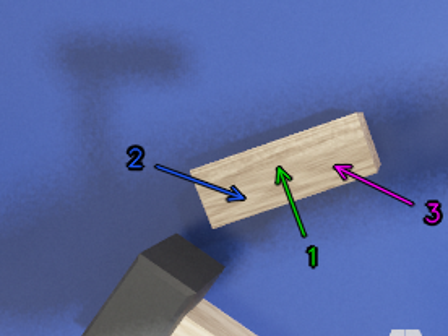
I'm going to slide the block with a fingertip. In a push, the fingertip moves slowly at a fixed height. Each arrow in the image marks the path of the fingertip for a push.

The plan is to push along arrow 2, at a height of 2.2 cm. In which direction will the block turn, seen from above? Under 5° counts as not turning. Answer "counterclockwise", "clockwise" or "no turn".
counterclockwise
